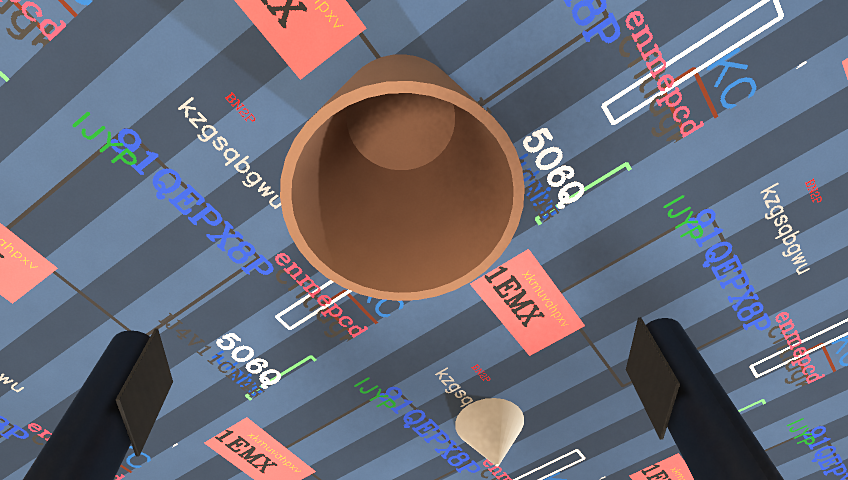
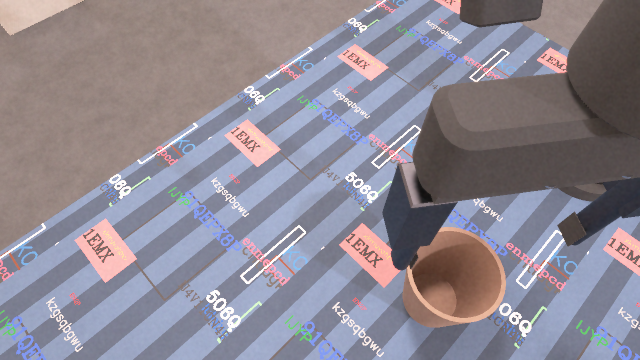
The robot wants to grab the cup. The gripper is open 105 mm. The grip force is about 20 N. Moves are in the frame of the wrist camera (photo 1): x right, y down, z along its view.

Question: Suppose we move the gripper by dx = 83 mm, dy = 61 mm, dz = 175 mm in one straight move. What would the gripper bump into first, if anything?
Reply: Nothing

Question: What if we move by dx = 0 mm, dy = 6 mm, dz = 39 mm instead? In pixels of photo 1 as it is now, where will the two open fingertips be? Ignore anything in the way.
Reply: (225, 349) and (585, 340)

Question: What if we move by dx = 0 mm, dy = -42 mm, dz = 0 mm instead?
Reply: (166, 166) and (631, 160)

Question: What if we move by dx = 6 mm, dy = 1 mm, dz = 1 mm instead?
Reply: (196, 359) and (658, 347)

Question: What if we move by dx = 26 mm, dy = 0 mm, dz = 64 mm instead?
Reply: (328, 317) and (641, 310)
